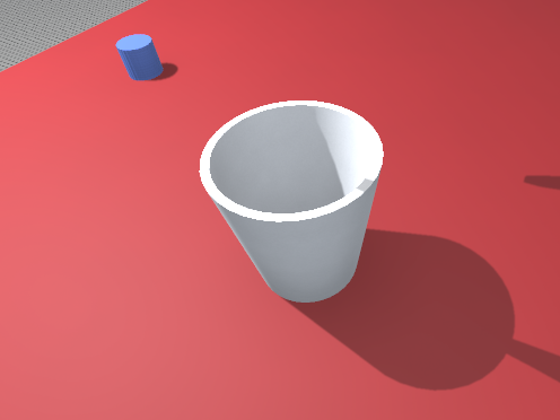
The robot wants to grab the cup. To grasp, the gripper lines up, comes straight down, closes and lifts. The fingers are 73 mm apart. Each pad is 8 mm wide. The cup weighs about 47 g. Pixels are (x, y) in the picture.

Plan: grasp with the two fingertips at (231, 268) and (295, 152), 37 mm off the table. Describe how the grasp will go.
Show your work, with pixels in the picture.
Way in: clear.
The fingers overlap it by 35 mm from their tips.
Width at the pads: 65 mm
Once gripped, the pads press on it about 20° from head-on.
Weight: about 47 g
Center of mass: (302, 216), 17 mm horizontally from the middle of where it's gripped
The pads can hold that.
Answer: It's held firmly, and lifts cleanly.
